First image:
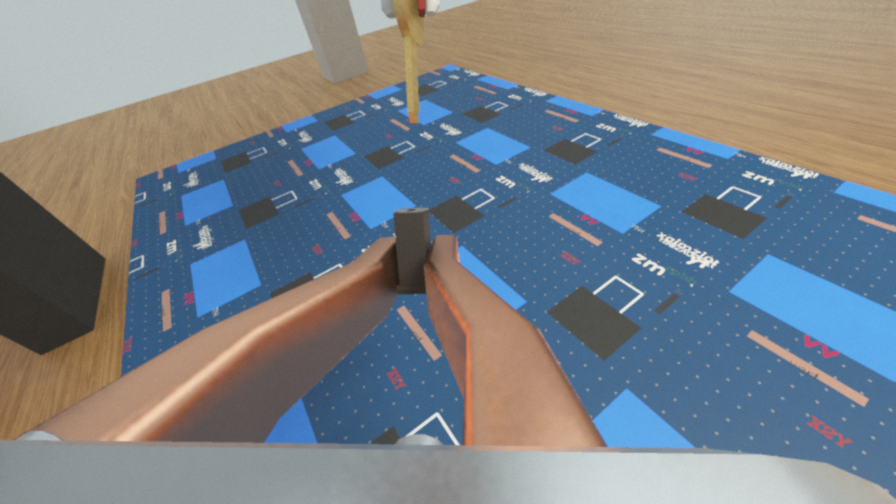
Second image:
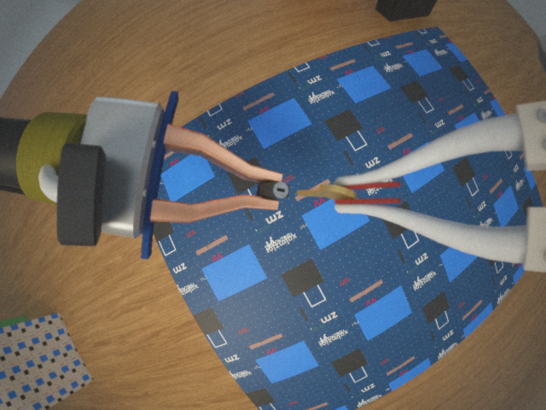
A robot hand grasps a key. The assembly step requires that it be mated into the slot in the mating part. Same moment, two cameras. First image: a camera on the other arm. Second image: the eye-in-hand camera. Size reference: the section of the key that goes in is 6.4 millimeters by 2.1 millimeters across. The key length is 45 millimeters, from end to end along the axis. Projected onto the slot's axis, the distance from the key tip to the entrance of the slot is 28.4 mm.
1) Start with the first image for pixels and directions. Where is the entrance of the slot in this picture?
[411, 210]
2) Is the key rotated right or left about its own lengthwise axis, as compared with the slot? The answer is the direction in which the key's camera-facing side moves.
Left
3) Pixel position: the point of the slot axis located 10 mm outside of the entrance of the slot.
[409, 181]
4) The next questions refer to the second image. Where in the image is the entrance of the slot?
[280, 190]
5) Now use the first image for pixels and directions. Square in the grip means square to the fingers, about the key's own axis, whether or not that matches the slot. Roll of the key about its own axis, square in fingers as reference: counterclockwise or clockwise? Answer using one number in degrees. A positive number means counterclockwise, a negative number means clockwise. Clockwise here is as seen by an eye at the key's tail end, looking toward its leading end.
-17
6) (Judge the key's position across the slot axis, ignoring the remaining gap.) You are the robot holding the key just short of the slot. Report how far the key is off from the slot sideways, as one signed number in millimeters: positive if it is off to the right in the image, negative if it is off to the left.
+3.2 mm
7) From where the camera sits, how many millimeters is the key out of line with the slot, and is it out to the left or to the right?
3.2 mm, to the right
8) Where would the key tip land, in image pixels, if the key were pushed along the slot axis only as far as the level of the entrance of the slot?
[420, 210]
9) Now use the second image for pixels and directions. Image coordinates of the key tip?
[298, 193]
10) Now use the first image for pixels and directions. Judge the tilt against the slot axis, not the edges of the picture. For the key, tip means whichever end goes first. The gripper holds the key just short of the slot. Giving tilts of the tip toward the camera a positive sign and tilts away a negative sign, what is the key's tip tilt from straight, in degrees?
+5°
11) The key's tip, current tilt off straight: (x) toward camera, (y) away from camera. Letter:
x
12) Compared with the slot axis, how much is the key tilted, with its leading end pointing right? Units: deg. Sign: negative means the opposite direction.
-2
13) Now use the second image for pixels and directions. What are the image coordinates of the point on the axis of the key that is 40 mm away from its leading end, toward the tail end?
[345, 194]
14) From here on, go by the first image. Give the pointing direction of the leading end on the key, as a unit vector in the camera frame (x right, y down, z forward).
[0.03, 0.99, 0.16]
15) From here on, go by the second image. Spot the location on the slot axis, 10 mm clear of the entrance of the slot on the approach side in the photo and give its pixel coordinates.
[287, 189]
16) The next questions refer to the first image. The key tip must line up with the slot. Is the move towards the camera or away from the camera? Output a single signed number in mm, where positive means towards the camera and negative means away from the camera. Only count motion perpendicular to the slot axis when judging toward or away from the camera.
-2.2
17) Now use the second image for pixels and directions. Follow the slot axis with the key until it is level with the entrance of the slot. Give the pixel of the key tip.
[278, 194]
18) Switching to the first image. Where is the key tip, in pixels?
[414, 123]
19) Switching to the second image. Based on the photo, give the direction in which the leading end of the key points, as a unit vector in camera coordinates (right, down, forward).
[-0.49, -0.05, 0.87]
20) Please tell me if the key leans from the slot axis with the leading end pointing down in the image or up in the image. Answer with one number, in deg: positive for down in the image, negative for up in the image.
-2
